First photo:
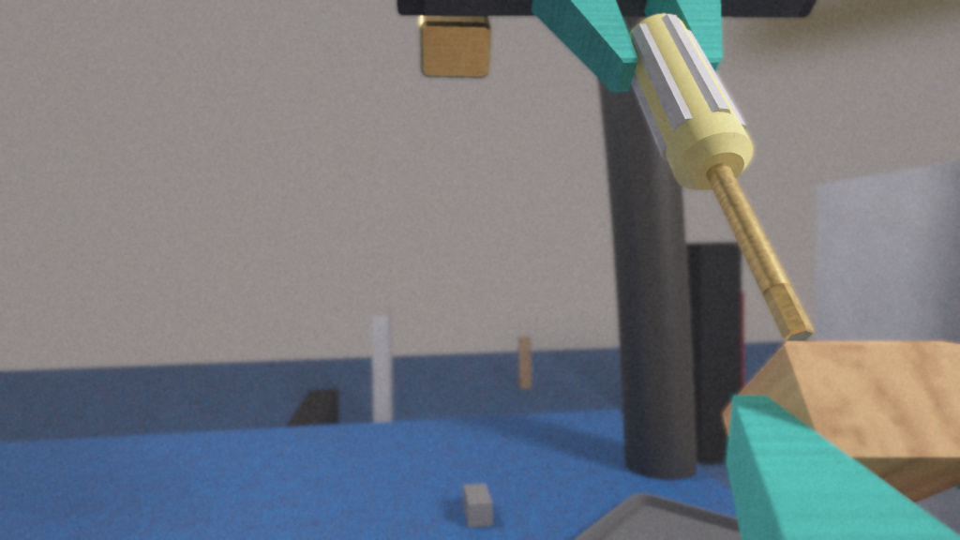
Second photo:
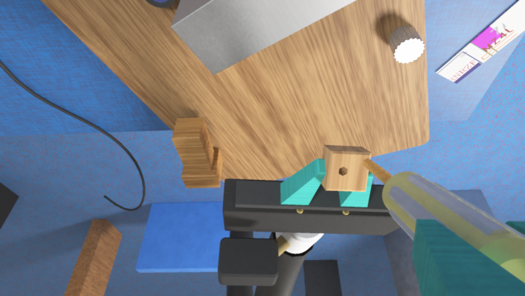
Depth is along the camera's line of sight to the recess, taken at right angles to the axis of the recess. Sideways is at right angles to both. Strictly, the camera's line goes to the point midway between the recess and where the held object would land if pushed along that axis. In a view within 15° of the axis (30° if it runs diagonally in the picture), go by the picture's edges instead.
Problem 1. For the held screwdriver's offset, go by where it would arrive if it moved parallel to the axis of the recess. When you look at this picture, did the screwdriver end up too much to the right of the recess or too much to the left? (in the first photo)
right
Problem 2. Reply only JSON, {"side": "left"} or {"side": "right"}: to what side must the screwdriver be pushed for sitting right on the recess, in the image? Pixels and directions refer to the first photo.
{"side": "left"}
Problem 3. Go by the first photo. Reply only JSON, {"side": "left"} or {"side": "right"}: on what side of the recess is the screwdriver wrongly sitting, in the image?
{"side": "right"}
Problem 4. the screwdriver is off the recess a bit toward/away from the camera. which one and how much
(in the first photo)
away, 12 mm
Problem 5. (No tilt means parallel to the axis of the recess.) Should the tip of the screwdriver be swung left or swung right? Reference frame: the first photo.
It should be swung left.
